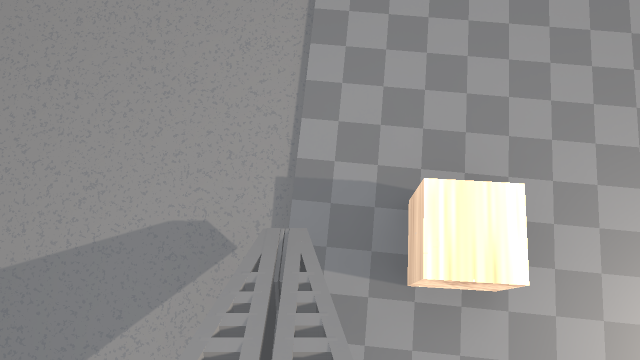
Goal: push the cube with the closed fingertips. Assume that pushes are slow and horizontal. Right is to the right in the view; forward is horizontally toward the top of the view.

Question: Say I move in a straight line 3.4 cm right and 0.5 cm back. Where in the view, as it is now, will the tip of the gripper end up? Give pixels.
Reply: (429, 261)

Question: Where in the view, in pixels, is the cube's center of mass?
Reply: (462, 238)

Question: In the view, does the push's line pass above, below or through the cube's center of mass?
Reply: Below it

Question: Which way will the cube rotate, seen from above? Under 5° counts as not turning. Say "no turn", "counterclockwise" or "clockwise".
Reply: counterclockwise
